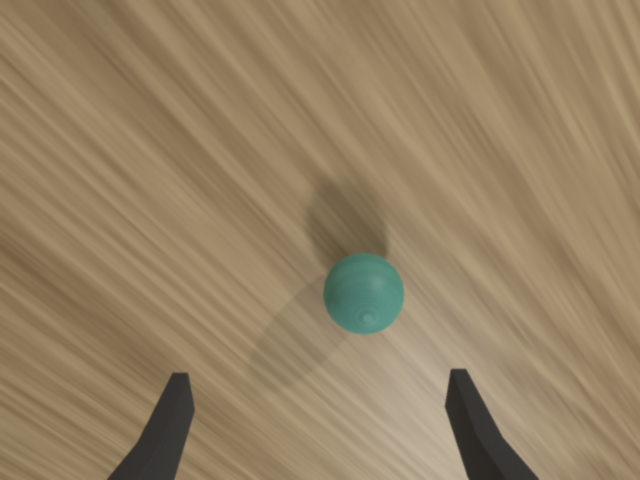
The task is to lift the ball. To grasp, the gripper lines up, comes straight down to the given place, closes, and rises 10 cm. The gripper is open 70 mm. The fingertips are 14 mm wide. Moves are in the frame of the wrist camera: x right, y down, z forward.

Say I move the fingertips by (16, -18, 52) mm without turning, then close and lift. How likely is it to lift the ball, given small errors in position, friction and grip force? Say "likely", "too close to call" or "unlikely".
likely
